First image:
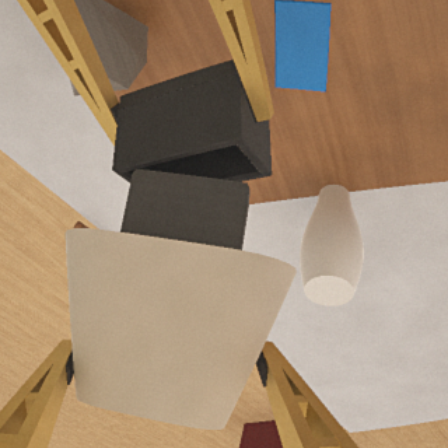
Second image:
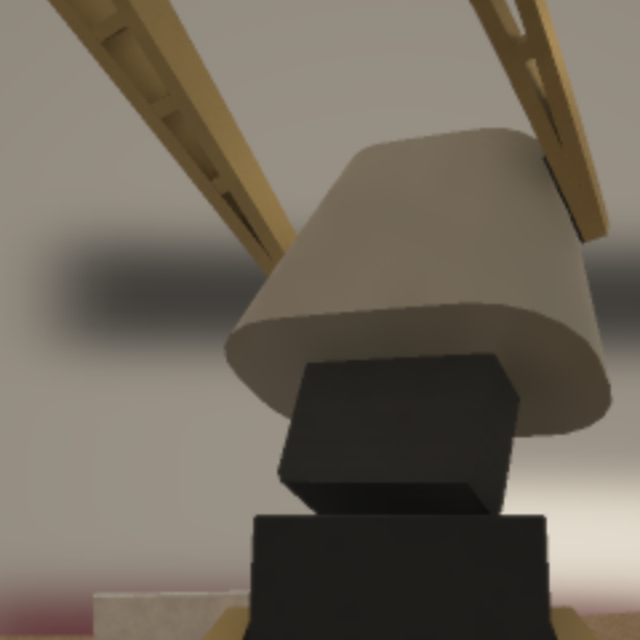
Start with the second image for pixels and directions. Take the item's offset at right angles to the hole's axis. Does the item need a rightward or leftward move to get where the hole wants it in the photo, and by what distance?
Rightward, 2 mm
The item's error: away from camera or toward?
Toward the camera.
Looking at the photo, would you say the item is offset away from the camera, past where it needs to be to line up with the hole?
No
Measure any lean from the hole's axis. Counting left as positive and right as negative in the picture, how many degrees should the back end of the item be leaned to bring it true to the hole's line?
11°
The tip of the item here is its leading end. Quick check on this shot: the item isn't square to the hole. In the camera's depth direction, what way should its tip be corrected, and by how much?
Away from the camera, 3°
